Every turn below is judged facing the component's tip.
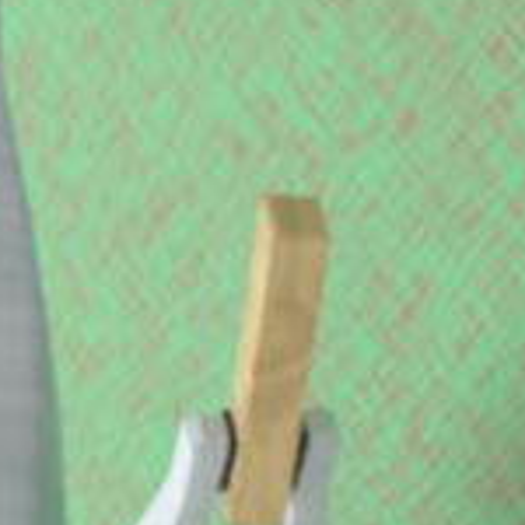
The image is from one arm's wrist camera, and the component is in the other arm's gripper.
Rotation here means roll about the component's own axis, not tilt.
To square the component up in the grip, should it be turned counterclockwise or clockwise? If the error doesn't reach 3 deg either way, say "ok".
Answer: counterclockwise
